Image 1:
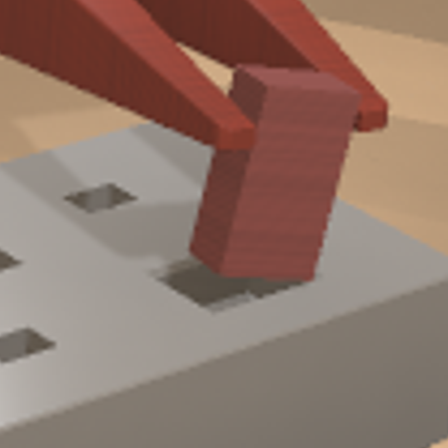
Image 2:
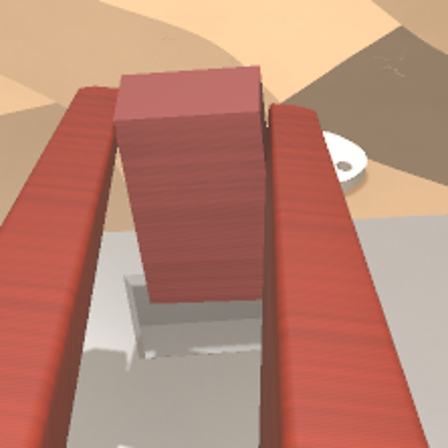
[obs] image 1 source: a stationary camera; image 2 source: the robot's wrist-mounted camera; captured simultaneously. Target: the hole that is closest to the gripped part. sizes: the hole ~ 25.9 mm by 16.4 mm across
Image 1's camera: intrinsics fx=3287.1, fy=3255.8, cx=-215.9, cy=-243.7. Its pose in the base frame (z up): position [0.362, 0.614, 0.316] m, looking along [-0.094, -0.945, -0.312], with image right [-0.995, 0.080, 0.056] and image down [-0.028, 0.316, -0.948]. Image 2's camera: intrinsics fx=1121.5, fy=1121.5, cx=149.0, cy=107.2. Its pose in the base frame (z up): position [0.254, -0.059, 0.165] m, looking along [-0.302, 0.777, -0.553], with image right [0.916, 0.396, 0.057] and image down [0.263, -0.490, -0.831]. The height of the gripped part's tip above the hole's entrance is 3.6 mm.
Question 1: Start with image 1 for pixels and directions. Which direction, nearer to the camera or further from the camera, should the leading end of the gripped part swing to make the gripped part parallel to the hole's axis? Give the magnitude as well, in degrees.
9° further
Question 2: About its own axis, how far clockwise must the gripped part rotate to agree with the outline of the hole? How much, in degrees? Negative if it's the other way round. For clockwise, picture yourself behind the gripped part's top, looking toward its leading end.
-14
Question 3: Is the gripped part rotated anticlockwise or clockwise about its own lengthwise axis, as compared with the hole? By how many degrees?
14° clockwise
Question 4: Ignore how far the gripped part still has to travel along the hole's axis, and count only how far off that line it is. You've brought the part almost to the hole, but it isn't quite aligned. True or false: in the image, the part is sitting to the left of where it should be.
False
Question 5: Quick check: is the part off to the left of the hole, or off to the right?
It's off to the right.
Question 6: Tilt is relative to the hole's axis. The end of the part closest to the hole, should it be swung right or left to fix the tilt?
It should be swung right.
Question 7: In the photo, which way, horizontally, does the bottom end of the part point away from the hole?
Left
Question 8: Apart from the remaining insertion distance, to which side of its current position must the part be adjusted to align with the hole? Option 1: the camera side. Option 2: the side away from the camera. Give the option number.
2
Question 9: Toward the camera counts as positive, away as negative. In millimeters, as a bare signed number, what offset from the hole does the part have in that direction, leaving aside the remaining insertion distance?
2.9
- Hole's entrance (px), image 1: (234, 274)
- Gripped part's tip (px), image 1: (250, 266)
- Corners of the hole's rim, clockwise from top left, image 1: (153, 273), (253, 241), (314, 276), (214, 309)
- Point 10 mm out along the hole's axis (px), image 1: (239, 227)
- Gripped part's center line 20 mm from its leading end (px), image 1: (276, 166)
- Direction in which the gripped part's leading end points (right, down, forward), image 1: [-0.21, 0.96, 0.18]
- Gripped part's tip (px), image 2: (215, 276)
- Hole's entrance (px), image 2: (217, 309)
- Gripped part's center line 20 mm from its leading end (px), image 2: (201, 183)
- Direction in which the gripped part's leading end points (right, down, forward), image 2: [0.14, 0.80, 0.58]
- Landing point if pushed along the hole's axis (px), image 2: (213, 292)
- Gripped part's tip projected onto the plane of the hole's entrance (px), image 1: (248, 283)
